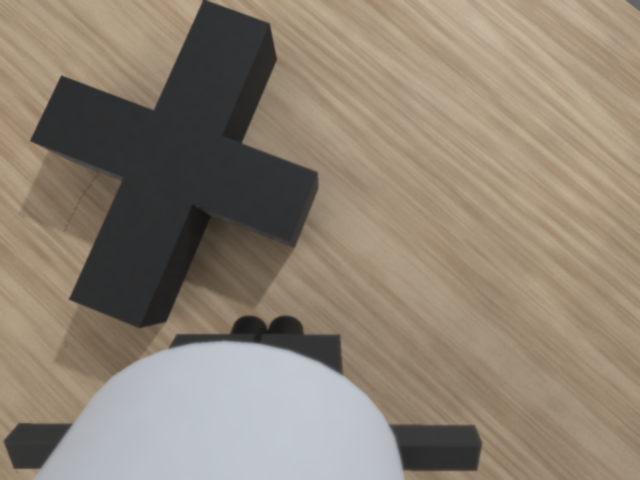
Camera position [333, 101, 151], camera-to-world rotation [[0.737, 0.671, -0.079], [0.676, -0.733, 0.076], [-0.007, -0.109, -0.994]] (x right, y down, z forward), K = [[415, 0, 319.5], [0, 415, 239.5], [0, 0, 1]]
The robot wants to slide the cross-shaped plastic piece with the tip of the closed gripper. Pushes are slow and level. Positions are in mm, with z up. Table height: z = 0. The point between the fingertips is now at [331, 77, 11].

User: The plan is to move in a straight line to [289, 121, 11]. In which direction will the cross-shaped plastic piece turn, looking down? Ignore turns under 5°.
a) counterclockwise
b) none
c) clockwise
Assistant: a
